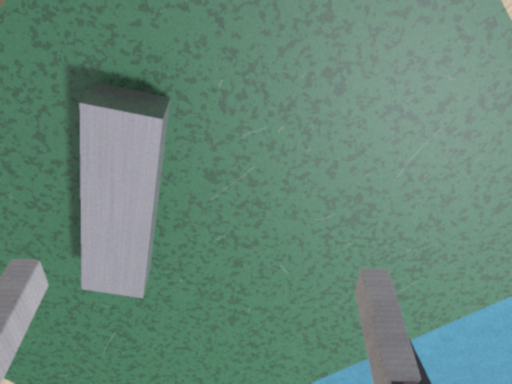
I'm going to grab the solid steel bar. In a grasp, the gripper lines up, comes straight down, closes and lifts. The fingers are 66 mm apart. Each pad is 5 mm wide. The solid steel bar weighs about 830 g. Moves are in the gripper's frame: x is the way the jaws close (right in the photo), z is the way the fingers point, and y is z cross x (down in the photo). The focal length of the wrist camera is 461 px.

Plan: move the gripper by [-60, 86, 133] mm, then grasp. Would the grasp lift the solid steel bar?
Yes.
